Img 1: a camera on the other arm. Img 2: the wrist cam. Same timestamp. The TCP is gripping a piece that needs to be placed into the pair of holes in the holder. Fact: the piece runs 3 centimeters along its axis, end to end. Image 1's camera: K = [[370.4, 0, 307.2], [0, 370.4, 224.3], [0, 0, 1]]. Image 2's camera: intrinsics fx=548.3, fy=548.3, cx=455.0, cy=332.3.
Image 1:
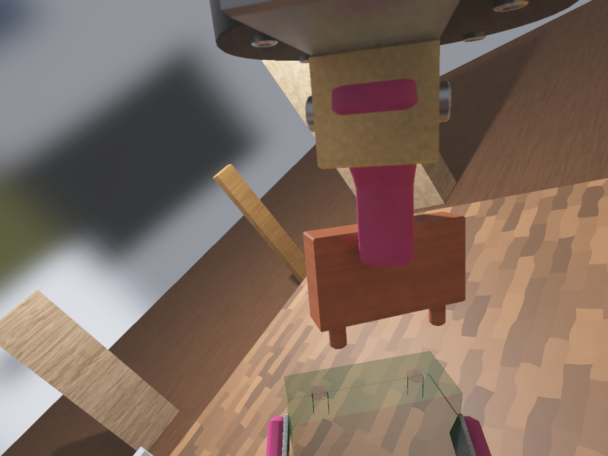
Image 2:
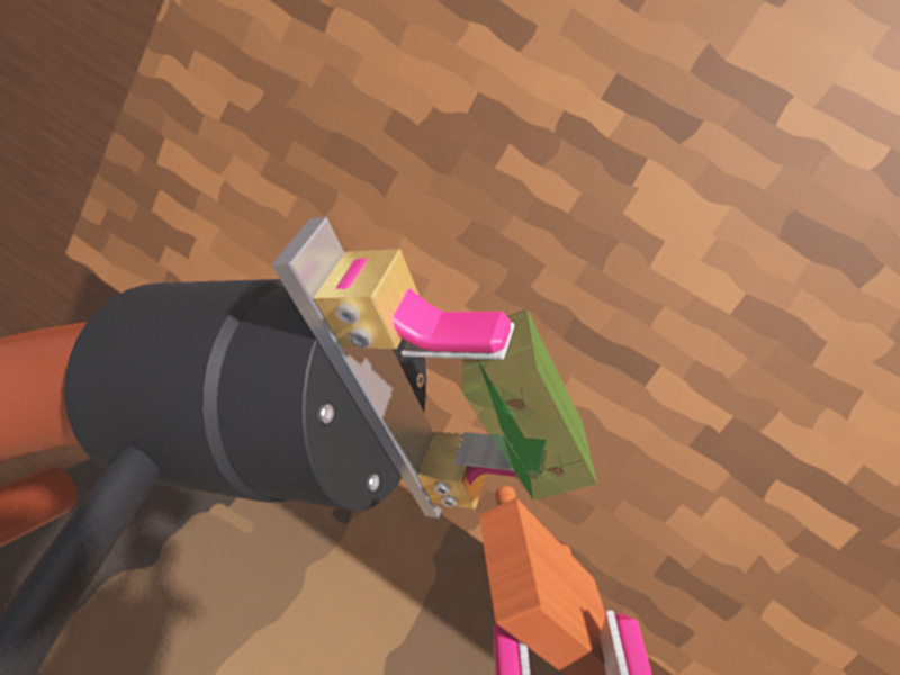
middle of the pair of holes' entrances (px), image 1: x=368, y=383
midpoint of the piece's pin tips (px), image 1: x=389, y=334
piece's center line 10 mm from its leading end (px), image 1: x=388, y=298
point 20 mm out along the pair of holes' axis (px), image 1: x=367, y=324
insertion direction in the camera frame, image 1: [0.06, 0.95, 0.31]
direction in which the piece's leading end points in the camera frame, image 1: [0.08, 0.98, 0.20]
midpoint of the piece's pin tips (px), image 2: x=533, y=521
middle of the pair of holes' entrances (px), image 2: x=535, y=442
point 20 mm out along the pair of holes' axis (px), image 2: x=545, y=511
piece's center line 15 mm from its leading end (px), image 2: x=549, y=581
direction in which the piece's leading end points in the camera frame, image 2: [-0.10, -0.58, 0.81]
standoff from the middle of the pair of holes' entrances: 0.0188 m
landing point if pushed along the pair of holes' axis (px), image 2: x=525, y=457
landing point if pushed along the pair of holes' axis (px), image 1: x=389, y=391

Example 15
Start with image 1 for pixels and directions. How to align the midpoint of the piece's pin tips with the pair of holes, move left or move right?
left

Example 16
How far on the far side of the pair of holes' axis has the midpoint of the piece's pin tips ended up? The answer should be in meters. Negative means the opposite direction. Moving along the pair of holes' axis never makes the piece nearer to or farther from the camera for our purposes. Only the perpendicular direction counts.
-0.0025

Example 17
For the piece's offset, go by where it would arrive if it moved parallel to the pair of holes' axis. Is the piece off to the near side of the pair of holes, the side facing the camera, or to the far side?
near

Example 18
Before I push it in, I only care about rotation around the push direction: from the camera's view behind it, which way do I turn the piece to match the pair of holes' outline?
Clockwise

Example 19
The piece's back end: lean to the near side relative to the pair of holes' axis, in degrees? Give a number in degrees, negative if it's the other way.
-6.0

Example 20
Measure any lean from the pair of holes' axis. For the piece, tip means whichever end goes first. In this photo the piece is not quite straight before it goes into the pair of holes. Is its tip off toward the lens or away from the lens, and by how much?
Toward the lens, 6.0°

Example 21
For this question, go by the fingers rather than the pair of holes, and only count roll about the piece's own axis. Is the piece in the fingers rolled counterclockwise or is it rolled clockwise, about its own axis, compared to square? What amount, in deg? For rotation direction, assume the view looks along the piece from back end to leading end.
30.5 degrees counterclockwise
